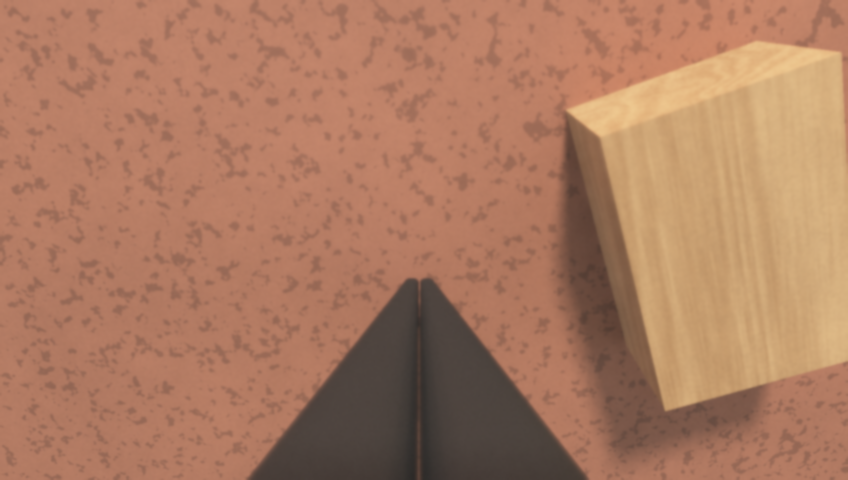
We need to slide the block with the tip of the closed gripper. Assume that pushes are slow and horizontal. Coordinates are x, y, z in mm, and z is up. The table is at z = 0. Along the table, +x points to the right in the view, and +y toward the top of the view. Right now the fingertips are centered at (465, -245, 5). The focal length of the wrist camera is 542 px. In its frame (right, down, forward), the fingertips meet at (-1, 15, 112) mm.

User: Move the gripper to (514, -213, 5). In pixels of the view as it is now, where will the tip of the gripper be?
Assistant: (688, 160)

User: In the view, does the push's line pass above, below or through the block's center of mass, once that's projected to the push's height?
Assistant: Above it

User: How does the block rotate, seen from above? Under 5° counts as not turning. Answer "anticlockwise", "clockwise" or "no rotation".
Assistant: clockwise
